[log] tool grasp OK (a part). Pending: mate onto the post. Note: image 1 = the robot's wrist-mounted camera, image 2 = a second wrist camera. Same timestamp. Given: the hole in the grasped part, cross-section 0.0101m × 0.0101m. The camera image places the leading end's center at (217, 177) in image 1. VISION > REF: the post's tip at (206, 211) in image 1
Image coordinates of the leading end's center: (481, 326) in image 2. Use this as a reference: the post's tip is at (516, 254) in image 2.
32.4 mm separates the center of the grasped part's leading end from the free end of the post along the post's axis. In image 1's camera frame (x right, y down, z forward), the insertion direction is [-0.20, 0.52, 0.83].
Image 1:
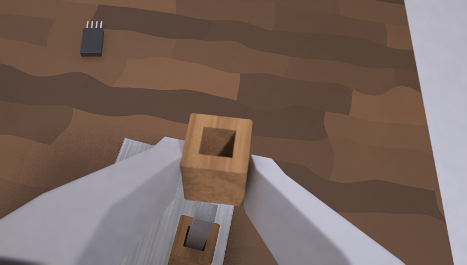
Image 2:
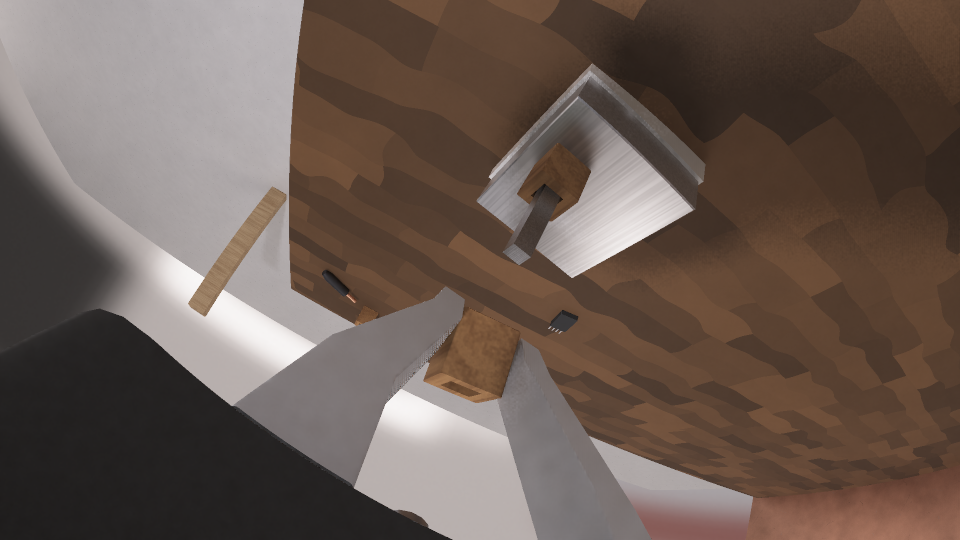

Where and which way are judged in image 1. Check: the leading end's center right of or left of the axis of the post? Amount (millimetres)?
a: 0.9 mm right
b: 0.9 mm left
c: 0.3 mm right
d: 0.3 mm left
b

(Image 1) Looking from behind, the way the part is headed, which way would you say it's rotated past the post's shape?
Counterclockwise.

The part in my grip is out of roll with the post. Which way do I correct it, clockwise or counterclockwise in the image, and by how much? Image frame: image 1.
Clockwise, by 4°.

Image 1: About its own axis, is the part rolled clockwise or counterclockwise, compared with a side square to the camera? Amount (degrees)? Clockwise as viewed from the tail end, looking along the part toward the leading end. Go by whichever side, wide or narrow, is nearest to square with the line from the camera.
Clockwise, 7°

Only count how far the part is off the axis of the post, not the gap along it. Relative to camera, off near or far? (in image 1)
Near

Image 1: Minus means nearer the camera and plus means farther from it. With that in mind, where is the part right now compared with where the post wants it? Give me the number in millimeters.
-0.8 mm

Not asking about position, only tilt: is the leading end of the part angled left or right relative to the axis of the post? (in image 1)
Right
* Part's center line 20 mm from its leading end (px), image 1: (217, 144)
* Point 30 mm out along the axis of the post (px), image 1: (219, 179)
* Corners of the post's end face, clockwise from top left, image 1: (199, 200), (218, 205), (214, 223), (194, 218)
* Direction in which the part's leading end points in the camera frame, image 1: [-0.04, 0.57, 0.82]
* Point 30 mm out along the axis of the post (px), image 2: (481, 319)
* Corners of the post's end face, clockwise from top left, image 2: (502, 252), (513, 243), (530, 257), (519, 265)
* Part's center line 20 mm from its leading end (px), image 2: (462, 384)
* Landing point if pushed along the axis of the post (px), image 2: (519, 255)
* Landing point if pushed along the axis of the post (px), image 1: (203, 212)

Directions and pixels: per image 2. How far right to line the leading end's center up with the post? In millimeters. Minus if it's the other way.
-1.2

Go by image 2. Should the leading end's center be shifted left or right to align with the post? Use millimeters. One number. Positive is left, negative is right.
1.2
